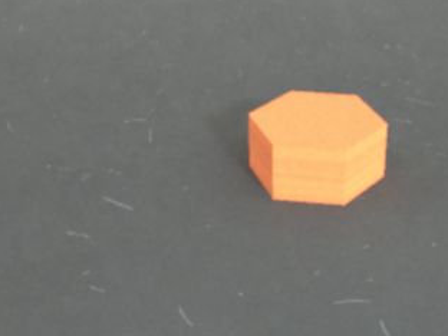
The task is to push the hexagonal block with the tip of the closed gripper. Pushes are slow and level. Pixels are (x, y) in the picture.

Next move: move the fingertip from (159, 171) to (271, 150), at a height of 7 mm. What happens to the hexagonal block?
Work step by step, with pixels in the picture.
In the picture, it goes mostly right.
The center of mass is at (316, 145). Projected to the push's height, it's at (316, 155).
The push's line passes above the center of mass.
Pushing right, above the center of mass, turns it clockwise.
Answer: It slides, and turns clockwise by about 10° (seen from above).
